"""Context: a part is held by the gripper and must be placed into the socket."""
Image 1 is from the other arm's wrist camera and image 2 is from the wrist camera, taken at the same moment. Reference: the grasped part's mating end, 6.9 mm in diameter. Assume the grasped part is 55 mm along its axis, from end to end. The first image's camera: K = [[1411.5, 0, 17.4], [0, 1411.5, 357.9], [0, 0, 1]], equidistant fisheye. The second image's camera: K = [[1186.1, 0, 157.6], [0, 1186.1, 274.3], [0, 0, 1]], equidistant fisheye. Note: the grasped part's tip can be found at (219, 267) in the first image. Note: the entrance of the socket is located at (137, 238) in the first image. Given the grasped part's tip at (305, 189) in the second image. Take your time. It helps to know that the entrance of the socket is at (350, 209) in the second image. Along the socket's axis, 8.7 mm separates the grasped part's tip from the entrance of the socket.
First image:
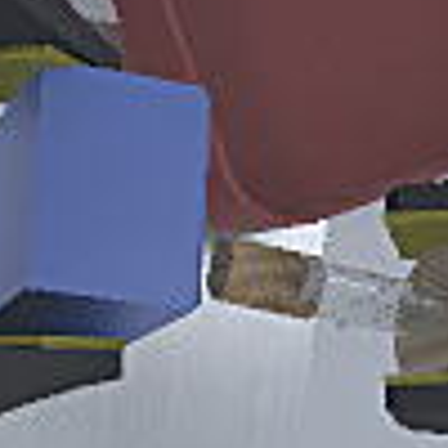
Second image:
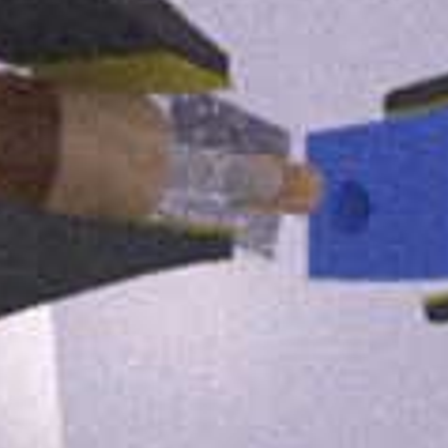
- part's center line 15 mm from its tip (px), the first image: (346, 295)
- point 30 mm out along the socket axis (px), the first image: (392, 279)
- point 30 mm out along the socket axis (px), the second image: (159, 198)
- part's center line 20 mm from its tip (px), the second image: (174, 170)
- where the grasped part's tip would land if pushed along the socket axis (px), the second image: (356, 193)
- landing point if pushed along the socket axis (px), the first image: (140, 255)
